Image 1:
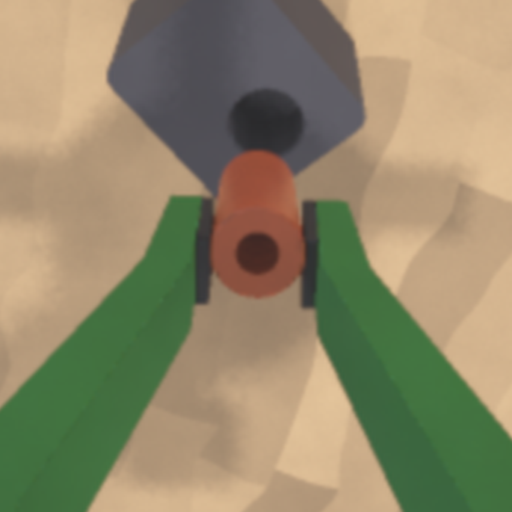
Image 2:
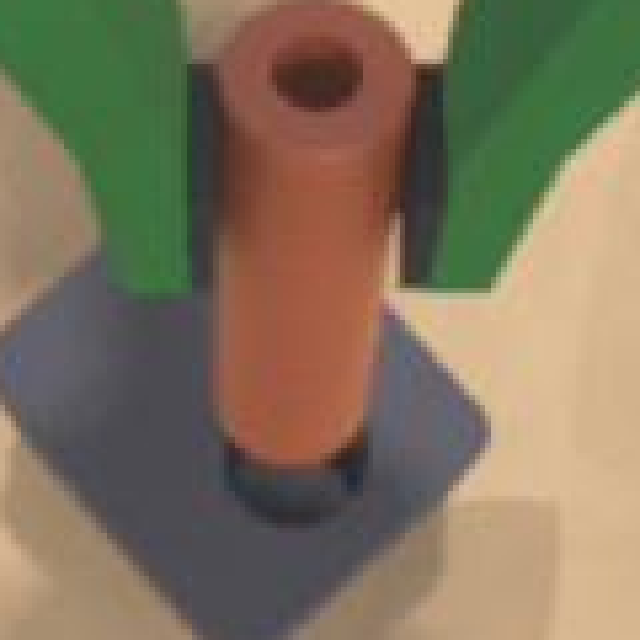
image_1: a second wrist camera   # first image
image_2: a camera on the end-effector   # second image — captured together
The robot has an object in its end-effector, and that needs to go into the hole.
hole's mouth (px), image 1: x=266, y=124
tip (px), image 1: x=257, y=187
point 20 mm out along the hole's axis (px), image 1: x=264, y=165
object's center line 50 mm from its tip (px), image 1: x=257, y=250
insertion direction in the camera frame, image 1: [0.04, -0.51, 0.86]
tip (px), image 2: x=290, y=395
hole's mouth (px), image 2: x=294, y=451
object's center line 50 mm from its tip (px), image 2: x=315, y=89
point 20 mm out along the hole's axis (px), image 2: x=301, y=422
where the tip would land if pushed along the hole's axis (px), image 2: x=281, y=445
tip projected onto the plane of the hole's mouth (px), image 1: x=259, y=121
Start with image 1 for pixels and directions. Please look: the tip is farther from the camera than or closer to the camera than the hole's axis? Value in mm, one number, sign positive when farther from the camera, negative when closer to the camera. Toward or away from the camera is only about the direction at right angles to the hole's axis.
-0.7
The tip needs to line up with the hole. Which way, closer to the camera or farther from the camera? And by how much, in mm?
farther, 0.7 mm
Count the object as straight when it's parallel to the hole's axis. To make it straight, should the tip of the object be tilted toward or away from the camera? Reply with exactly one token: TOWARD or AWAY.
TOWARD
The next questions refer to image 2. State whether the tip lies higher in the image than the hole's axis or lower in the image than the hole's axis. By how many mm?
higher, 0.7 mm
